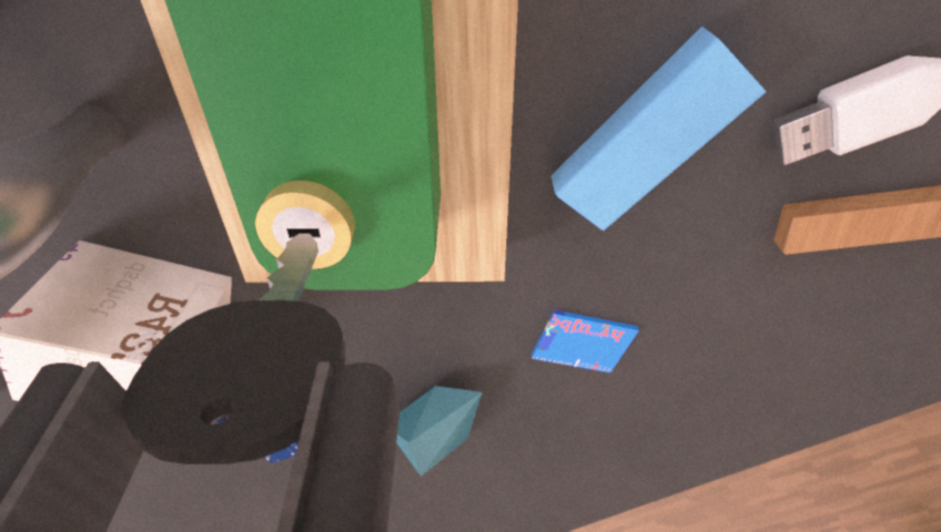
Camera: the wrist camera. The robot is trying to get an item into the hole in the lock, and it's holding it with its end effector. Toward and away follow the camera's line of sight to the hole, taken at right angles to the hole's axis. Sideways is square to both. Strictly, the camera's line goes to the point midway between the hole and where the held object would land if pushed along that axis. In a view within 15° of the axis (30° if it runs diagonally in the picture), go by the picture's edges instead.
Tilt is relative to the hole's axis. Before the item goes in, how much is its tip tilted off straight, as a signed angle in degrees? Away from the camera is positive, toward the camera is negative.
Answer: +3°
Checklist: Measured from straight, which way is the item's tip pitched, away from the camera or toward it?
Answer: The tip is pitched 3° away from the camera.
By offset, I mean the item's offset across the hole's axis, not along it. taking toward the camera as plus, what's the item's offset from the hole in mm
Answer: +1.7 mm
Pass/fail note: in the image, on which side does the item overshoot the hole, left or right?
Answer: Right
